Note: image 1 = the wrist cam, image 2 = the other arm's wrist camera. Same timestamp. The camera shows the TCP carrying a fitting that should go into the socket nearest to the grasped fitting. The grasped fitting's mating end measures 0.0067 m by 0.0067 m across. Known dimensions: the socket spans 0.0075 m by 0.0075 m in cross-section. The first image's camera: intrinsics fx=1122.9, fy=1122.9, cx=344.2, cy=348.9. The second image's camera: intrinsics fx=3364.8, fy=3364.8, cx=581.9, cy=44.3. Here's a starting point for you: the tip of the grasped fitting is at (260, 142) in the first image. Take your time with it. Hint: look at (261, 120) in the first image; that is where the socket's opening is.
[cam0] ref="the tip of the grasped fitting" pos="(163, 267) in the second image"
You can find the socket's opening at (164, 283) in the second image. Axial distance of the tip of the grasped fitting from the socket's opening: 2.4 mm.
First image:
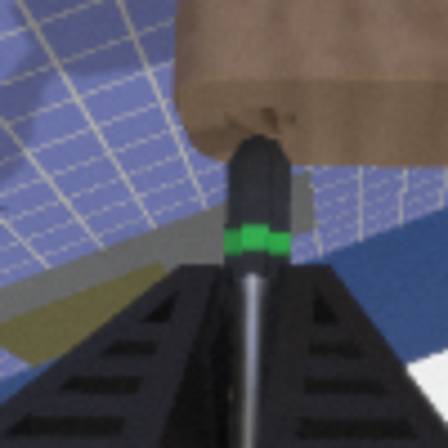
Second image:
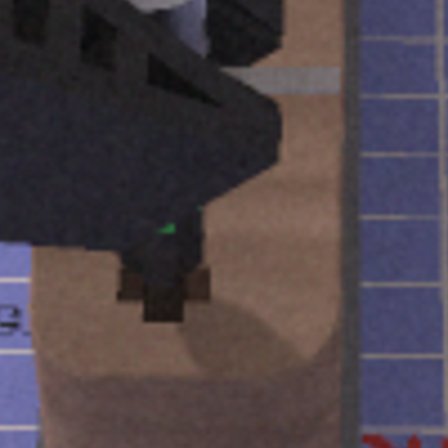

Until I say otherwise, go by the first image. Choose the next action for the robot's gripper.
It's lined up and straight, so push it straight in.

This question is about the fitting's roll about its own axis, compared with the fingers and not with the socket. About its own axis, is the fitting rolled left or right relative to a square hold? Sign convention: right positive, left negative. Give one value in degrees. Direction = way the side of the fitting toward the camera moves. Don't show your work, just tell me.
0
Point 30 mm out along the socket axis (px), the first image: (254, 396)
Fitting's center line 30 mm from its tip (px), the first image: (253, 420)
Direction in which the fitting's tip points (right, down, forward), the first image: [0.01, -0.98, 0.19]
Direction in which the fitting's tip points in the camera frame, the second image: [-0.06, 0.59, 0.80]
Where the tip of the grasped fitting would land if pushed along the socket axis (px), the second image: (164, 283)
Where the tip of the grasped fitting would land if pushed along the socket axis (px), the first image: (261, 120)
